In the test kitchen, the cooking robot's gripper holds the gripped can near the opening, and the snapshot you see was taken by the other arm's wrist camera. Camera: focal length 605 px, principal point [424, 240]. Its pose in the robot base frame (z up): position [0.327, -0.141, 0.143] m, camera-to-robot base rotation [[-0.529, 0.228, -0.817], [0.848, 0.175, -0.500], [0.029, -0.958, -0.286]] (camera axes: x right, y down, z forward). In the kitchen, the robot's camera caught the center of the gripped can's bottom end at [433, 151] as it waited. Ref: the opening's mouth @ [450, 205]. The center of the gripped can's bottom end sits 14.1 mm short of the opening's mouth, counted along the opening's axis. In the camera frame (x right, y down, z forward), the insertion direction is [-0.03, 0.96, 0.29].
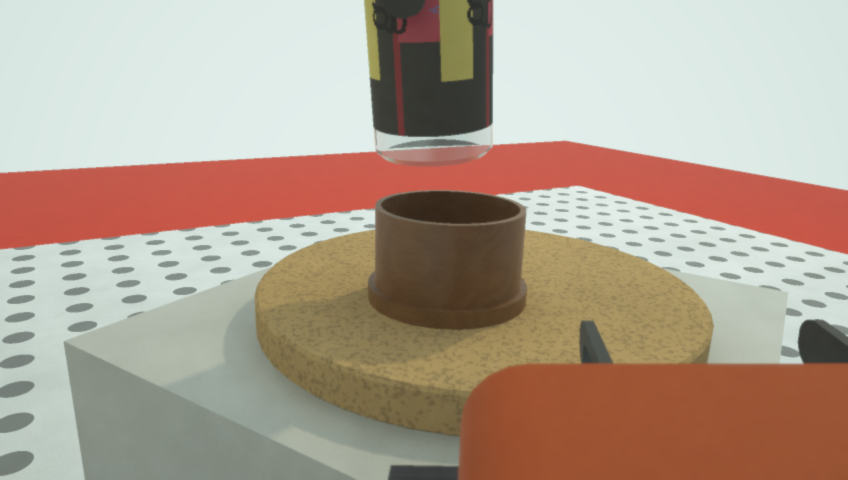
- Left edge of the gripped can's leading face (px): [382, 153]
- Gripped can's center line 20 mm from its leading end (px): [431, 84]
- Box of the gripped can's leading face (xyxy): [382, 139, 485, 166]
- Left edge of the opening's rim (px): [381, 203]
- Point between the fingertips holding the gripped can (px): [427, 12]
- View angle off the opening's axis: 77°
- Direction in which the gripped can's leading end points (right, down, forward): [0.04, 0.92, 0.39]
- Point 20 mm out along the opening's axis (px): [453, 137]
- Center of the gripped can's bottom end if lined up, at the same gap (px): [452, 157]
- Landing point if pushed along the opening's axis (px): [432, 197]
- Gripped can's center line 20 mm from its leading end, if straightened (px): [436, 83]

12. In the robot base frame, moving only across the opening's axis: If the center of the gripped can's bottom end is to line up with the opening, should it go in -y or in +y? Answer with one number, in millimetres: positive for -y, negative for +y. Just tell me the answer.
-10.1

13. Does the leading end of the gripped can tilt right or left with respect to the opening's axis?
Right

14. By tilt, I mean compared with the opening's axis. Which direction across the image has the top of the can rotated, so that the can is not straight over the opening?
Left

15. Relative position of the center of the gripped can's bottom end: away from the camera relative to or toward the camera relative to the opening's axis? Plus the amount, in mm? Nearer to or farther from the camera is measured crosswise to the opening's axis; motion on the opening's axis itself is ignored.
10.5 mm away

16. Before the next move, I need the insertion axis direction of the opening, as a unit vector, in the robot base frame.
[0.00, 0.00, -1.00]

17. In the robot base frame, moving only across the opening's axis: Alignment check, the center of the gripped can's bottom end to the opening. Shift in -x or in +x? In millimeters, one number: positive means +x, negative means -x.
6.3

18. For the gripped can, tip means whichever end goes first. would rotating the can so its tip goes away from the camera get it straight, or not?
no

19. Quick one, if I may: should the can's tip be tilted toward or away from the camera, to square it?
Toward

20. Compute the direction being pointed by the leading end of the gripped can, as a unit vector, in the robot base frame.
[-0.13, 0.00, -0.99]
